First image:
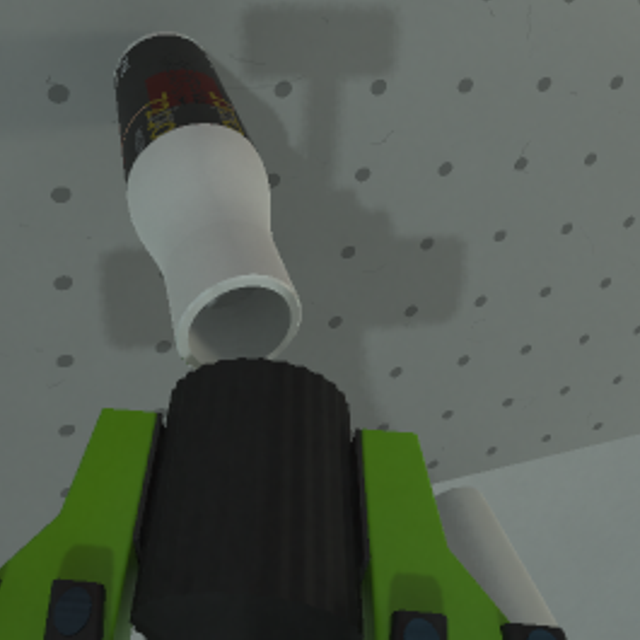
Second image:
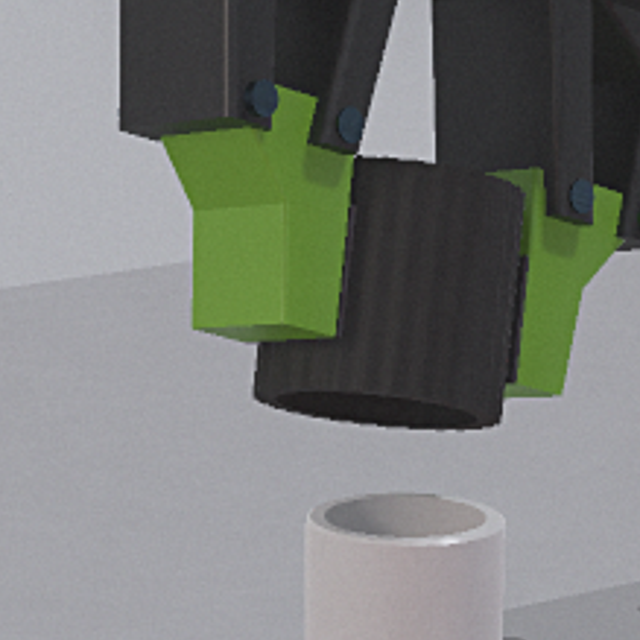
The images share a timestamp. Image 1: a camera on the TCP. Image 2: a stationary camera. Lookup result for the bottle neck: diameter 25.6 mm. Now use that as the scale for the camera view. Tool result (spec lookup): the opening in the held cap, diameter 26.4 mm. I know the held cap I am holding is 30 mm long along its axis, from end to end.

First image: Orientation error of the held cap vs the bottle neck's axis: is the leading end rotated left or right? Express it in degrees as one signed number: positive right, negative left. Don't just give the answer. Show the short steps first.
Leading end at [259, 407]
20 mm back along its center line: [251, 545]
If it were straight, that would be at [294, 527]
The difference has a component of 47.9 px left
At about 6.84 px/mm, that's 47.9 / 6.84 = 7.0 mm
Its tail end leans asin(7.0 / 20) = 20° that way, so its leading end points right
Final answer: 20
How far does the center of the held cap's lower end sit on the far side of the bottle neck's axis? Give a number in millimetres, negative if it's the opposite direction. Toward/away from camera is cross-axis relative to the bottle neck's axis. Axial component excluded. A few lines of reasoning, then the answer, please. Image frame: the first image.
The first image: leading end at [259, 407], bottle neck at [240, 328]
The second image: leading end at [376, 409], bottle neck at [405, 516]
Let g be the gap along the axis, d the offset away from the first image's camera, and s the offset to the right in the first image
s ≈ -0.9 mm
In the first image it looks 13.4 mm out along the axis: 0.74 g + 0.67 d = 13.4
In the second image it looks -4.0 mm across the axis (right is positive): -0.84 d - 0.54 s = -4.0
Solving: g = 13.3 mm, d = 5.3 mm
Final answer: 5.3
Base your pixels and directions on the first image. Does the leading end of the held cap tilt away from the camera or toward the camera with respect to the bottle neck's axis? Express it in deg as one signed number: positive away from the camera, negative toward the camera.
-7
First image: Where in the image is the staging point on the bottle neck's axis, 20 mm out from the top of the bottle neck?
[269, 421]
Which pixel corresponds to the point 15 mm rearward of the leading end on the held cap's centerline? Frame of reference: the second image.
[388, 295]
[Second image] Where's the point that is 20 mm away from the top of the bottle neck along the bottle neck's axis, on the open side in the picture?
[408, 364]
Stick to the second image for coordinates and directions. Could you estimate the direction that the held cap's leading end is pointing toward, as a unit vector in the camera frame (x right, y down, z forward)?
[-0.11, 0.99, -0.09]
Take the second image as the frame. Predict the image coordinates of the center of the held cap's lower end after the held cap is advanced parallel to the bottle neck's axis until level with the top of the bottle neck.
[374, 508]
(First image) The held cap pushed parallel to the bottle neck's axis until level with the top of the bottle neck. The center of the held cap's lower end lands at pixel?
[241, 348]
